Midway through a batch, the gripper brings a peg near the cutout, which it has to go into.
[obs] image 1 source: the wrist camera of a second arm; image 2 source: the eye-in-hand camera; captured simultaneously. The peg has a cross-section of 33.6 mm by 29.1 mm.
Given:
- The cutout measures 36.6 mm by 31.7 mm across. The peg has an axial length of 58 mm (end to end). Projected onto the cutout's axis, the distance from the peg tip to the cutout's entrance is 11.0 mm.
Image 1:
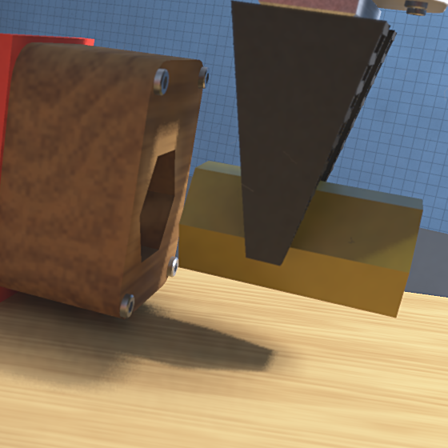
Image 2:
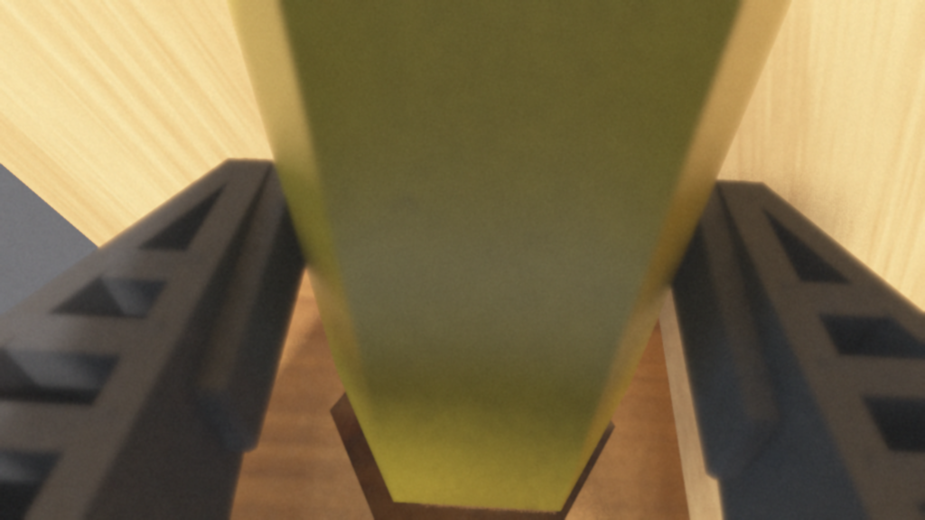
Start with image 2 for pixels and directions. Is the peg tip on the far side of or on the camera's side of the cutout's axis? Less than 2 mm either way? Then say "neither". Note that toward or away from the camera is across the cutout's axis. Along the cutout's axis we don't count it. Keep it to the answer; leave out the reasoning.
neither
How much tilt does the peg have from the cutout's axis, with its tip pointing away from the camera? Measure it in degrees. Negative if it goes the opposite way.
0
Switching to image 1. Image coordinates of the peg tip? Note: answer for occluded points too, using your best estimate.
(193, 213)
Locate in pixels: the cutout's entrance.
(158, 205)
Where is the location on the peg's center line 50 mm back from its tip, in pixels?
(375, 250)
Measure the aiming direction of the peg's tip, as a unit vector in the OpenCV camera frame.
[-0.90, -0.21, 0.37]
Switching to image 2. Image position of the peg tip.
(482, 377)
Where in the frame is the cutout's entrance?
(471, 418)
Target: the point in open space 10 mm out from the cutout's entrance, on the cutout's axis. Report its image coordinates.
(473, 380)
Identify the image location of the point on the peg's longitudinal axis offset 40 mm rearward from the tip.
(497, 88)
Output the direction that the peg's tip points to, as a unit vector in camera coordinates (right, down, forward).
[0.00, 0.62, 0.78]
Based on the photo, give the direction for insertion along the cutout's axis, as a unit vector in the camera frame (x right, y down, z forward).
[-0.01, 0.62, 0.78]
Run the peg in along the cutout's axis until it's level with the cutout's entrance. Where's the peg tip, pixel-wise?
(479, 419)
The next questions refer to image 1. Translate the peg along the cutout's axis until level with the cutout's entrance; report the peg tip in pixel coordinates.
(157, 205)
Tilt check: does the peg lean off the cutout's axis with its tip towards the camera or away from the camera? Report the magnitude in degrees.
0°
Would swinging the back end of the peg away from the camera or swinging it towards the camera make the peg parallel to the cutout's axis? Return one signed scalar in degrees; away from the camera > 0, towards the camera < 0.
0
